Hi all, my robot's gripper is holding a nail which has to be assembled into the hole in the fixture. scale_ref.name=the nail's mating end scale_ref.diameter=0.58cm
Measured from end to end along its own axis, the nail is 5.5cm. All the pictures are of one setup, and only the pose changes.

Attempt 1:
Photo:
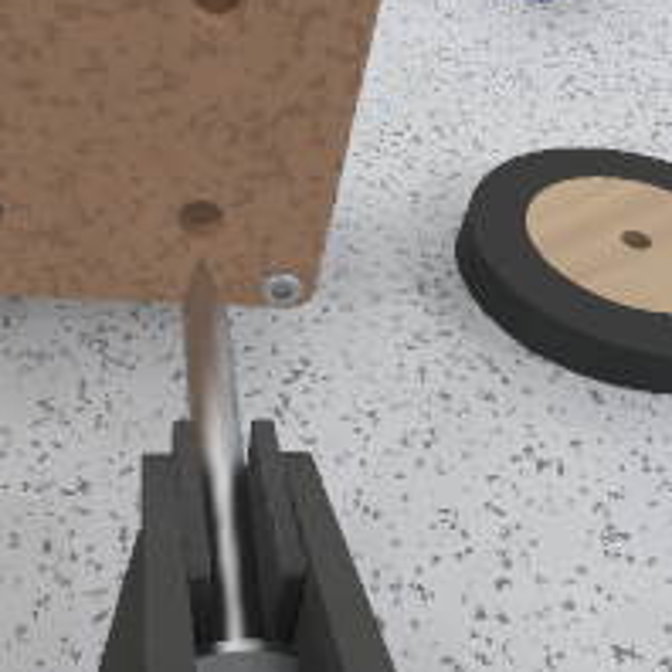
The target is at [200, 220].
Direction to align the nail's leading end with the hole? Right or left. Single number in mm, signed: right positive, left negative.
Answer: 0.1
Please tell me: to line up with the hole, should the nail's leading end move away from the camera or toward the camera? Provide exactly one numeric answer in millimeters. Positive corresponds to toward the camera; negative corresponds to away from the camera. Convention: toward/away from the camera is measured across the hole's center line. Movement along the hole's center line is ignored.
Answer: -2.5
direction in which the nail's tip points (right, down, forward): [-0.02, -0.79, 0.61]

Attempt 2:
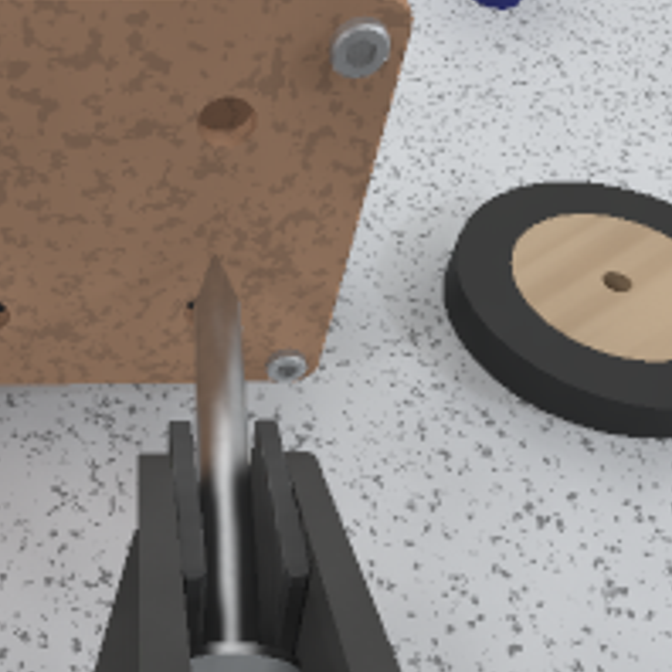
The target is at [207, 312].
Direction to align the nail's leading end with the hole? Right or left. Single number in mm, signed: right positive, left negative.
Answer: -1.9
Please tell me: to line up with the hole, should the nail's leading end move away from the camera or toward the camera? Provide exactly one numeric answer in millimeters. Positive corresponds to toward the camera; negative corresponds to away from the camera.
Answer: -12.2
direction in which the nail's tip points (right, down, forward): [0.02, -0.80, 0.60]

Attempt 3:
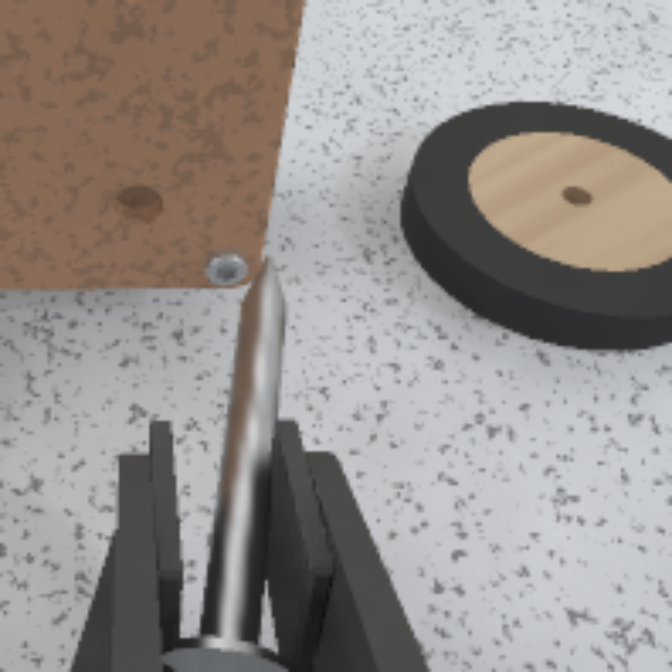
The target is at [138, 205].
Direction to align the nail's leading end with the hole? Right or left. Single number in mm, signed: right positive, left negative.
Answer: -16.7
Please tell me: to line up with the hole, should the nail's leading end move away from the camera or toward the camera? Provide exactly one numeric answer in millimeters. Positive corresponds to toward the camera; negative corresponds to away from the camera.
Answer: 2.5
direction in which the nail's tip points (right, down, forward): [0.16, -0.79, 0.59]

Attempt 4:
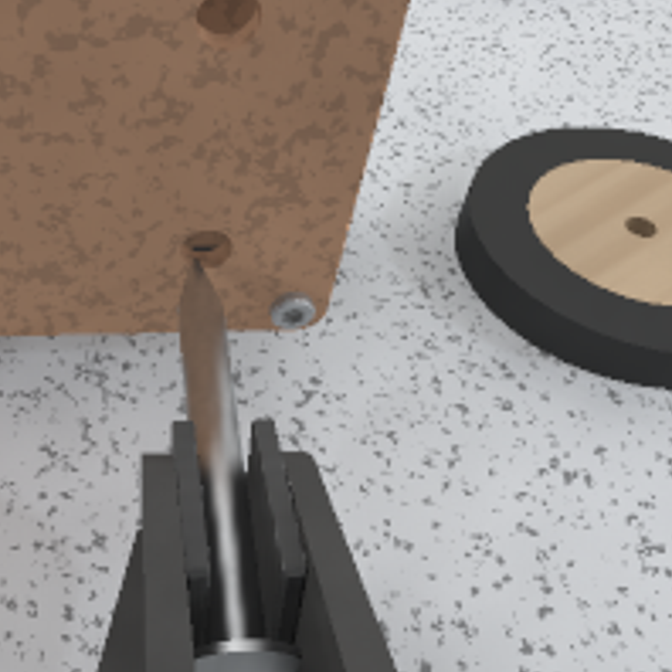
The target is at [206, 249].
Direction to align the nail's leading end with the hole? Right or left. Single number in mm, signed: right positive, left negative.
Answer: 1.7
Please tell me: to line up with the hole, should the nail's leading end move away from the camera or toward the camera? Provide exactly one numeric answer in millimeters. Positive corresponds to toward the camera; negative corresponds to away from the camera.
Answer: 0.3
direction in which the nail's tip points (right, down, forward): [-0.04, -0.79, 0.62]

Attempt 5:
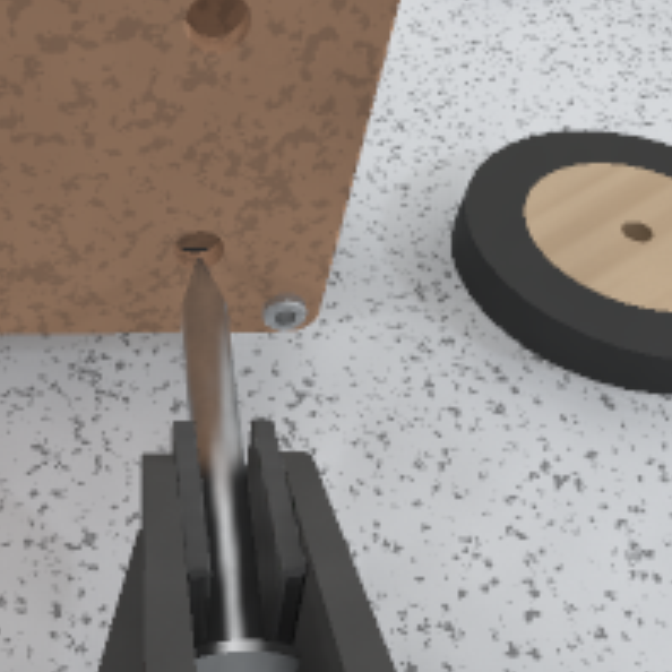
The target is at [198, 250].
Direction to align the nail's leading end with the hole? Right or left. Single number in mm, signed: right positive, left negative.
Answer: 0.0
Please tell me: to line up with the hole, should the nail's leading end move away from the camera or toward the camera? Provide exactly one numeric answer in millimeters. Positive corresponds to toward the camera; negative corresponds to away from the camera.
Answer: 0.0
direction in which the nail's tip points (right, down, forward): [-0.02, -0.79, 0.61]

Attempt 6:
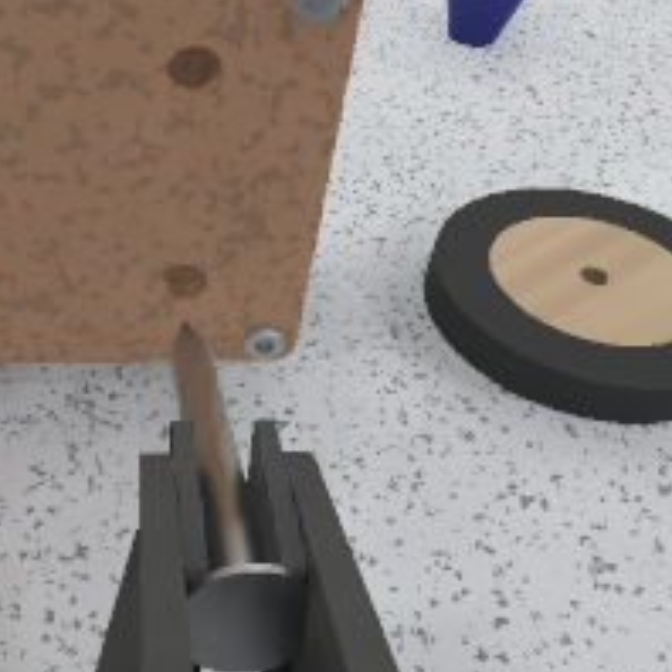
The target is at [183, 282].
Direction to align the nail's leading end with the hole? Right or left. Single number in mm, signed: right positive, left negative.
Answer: 0.3
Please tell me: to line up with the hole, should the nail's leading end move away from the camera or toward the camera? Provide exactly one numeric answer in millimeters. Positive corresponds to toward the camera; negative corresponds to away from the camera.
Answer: 1.6
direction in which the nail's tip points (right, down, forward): [-0.06, -0.53, 0.84]

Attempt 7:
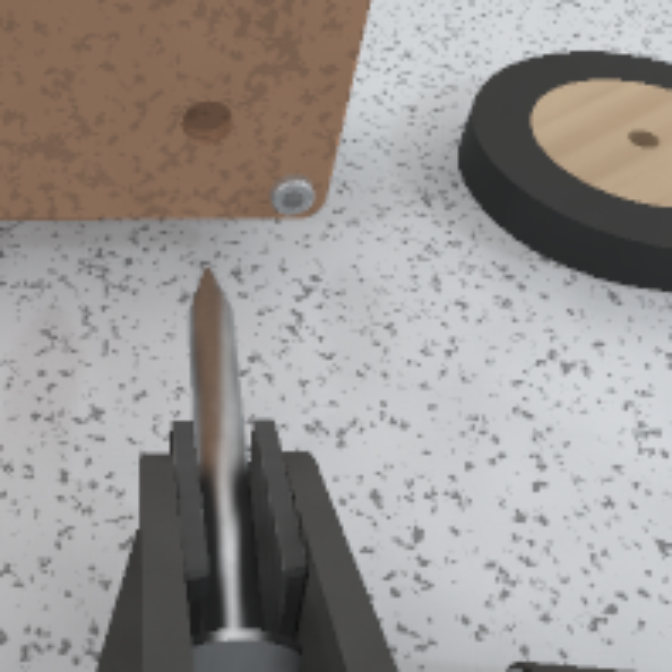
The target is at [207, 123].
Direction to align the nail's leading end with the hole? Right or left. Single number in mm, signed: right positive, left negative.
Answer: 1.9
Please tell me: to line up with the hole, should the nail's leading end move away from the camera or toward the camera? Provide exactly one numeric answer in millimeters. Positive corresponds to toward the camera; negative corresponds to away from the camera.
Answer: 11.8
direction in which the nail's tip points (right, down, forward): [0.01, -0.75, 0.66]

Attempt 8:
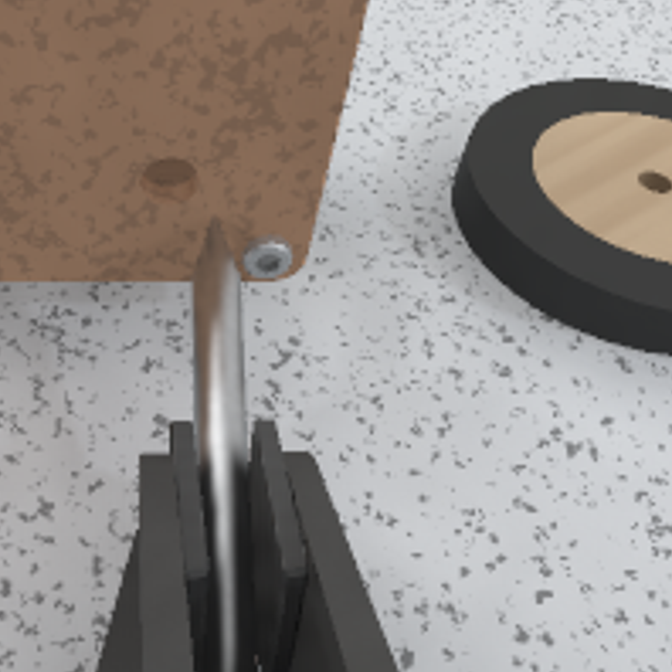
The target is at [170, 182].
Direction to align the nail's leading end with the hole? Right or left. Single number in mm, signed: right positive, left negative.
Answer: -4.9
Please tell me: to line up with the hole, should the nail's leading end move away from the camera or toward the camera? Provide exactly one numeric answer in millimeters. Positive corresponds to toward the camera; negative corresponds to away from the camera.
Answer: 6.0
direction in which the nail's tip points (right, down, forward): [0.01, -0.92, 0.39]
